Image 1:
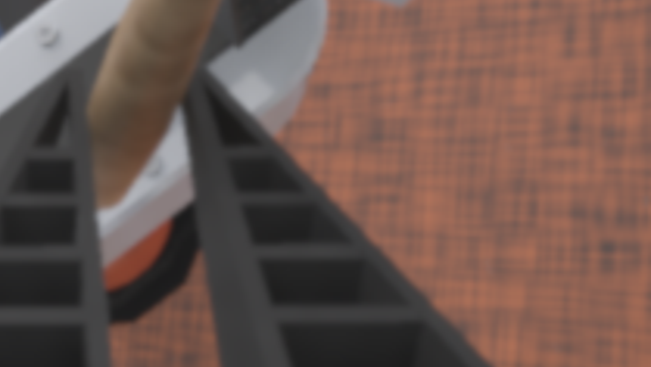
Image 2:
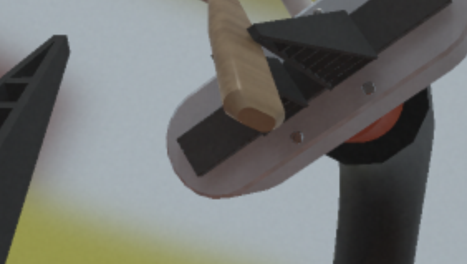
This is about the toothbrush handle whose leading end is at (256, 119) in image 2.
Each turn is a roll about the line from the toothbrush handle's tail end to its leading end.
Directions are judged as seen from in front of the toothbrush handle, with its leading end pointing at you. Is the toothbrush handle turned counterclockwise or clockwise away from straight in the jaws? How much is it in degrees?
Counterclockwise, 20°

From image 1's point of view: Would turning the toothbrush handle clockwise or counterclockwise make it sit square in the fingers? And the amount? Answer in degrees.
Counterclockwise, 20°

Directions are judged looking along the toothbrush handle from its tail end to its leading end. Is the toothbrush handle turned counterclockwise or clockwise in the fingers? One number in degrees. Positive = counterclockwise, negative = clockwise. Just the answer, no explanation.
-20
